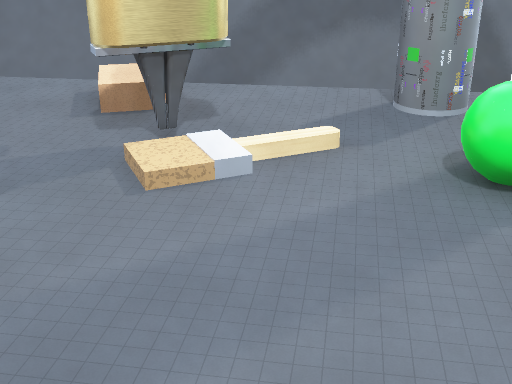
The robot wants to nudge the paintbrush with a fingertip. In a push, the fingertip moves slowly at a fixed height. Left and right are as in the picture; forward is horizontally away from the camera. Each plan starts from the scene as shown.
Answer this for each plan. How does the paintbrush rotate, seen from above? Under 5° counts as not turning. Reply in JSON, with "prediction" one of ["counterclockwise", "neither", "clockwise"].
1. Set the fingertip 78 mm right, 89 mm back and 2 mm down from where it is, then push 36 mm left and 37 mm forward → {"prediction": "neither"}
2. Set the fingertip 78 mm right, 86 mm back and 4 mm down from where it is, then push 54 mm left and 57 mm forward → {"prediction": "neither"}
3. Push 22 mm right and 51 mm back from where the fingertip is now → {"prediction": "counterclockwise"}
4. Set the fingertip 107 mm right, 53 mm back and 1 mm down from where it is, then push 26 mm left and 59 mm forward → {"prediction": "counterclockwise"}
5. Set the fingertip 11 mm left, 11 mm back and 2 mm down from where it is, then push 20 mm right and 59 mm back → {"prediction": "counterclockwise"}
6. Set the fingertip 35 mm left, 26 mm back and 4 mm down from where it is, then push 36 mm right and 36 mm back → {"prediction": "counterclockwise"}
